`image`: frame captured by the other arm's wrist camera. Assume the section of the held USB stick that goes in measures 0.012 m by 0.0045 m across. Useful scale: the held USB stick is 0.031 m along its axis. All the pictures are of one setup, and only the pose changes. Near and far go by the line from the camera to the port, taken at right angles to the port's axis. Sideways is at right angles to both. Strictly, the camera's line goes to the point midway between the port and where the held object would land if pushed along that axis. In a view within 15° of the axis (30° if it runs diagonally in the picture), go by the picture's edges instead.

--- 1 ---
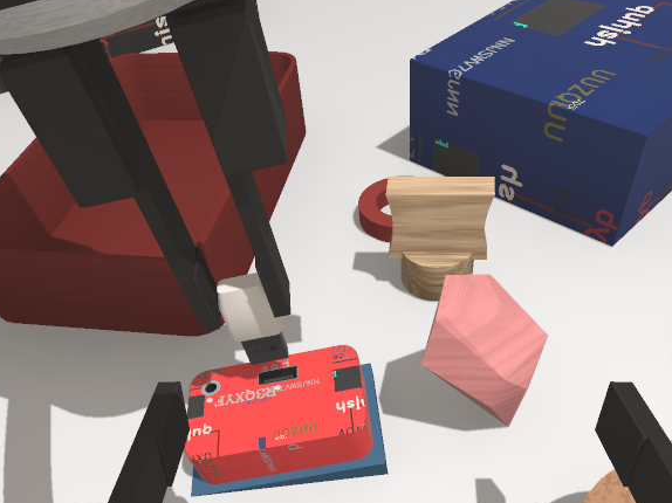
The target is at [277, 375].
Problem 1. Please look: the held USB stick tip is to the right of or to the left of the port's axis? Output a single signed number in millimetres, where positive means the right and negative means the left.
0

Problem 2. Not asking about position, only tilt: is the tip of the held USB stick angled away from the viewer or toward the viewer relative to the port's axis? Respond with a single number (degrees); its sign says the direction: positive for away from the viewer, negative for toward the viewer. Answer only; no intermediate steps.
0

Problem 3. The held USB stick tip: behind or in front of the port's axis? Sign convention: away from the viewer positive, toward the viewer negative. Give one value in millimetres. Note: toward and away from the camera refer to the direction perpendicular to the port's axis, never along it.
0

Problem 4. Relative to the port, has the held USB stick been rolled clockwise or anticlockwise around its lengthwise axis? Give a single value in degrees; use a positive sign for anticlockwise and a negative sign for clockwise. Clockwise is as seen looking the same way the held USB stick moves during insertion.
0

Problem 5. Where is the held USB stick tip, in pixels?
[269, 356]

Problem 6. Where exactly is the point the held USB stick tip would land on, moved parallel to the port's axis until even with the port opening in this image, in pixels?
[277, 375]

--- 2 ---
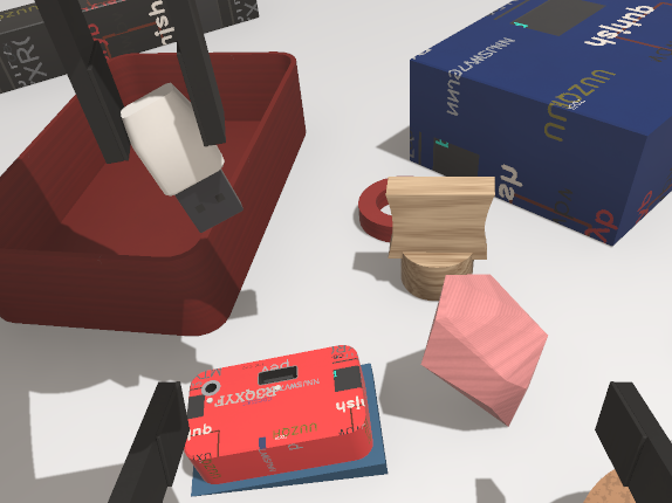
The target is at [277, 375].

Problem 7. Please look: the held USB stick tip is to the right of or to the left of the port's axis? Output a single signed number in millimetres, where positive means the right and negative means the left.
2

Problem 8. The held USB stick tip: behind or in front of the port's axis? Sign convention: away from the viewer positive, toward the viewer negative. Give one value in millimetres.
-3

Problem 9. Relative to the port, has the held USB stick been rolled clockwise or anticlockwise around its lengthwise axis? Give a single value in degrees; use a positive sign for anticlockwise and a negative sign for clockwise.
13

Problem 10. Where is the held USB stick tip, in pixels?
[220, 217]

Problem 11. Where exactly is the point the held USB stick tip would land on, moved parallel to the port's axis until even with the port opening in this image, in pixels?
[286, 379]

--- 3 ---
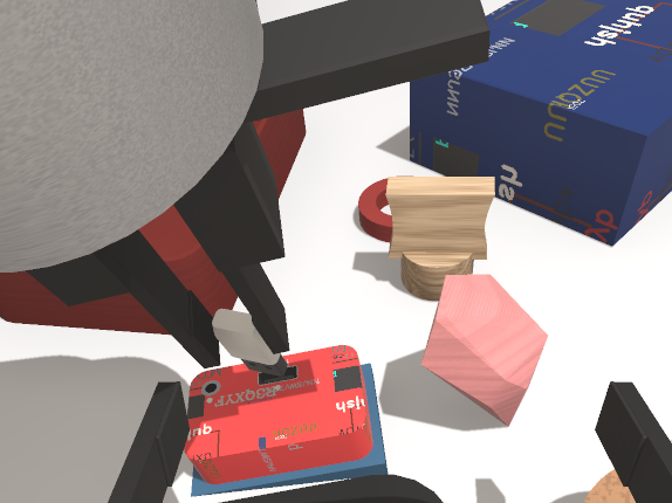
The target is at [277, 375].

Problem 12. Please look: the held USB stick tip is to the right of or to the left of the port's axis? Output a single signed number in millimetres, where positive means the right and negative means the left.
-2

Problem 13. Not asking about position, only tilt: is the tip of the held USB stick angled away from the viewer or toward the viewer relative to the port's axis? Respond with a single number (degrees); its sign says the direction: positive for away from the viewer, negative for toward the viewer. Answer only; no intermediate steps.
16

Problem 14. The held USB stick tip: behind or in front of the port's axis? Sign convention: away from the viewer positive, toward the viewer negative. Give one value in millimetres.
-3

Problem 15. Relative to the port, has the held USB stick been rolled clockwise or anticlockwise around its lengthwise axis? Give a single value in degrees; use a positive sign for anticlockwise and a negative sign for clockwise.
-25

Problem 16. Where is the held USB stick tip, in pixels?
[268, 366]

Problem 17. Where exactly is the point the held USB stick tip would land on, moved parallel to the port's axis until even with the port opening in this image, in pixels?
[275, 383]

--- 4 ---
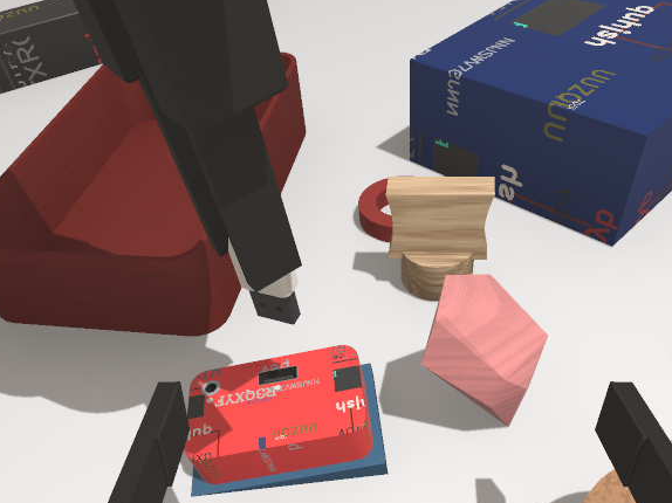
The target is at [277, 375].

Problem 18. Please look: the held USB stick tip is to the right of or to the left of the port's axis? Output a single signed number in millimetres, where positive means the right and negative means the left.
7

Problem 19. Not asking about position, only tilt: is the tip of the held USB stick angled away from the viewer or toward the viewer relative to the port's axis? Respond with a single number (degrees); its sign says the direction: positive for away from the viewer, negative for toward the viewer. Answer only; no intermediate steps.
4

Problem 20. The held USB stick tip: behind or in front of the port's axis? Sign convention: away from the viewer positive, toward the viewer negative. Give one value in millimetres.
-5

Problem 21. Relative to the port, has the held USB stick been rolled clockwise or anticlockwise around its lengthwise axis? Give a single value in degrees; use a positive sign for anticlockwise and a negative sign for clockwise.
-29

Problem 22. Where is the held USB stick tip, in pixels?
[279, 315]

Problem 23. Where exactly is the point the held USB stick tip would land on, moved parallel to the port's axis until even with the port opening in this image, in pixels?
[302, 377]

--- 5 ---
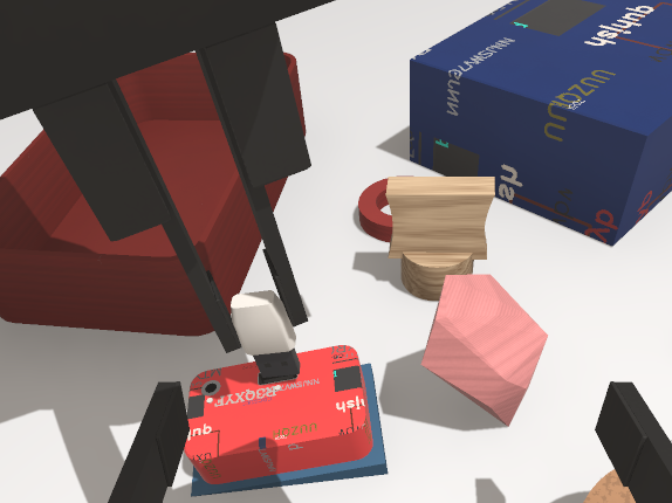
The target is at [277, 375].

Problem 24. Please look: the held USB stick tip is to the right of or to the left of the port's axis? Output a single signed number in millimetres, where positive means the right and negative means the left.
2

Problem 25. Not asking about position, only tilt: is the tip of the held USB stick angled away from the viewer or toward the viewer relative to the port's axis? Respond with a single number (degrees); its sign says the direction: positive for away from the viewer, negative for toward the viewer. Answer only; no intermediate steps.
0

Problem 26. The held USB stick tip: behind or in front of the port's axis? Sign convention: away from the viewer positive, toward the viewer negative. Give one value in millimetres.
-4

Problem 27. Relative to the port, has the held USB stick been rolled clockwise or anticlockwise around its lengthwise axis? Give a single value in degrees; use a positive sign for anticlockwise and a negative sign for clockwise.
-7

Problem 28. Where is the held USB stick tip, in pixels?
[281, 371]

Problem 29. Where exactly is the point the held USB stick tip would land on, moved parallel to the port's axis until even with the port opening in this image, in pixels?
[285, 380]

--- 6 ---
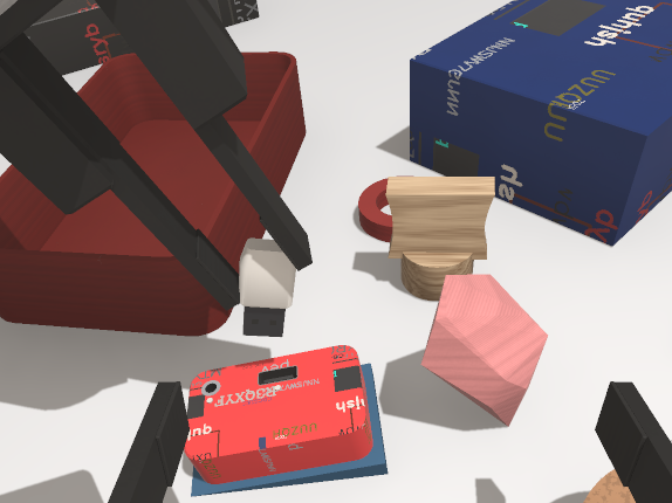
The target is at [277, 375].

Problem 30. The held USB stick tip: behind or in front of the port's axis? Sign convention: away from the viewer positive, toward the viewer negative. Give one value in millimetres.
3

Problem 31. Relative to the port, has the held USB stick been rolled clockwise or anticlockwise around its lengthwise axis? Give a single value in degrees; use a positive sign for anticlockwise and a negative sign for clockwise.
1

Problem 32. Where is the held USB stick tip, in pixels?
[262, 332]

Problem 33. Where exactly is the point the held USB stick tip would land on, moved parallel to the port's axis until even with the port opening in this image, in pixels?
[277, 367]

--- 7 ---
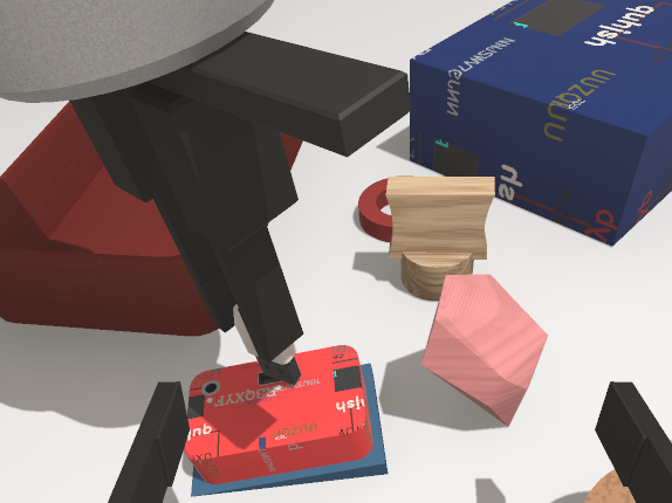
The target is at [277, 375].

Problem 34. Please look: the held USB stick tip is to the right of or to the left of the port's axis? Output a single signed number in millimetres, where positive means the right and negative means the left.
2

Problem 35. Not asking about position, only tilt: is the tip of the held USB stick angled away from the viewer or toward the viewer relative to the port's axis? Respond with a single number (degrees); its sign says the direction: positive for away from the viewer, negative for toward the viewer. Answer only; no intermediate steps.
3

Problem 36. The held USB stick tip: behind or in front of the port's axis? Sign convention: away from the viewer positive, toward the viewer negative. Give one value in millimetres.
-3

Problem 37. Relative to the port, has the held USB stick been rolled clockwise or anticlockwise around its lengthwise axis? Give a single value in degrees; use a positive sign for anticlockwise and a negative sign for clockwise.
-34

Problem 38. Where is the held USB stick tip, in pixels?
[282, 374]

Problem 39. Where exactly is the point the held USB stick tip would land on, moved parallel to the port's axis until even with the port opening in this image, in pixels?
[284, 380]
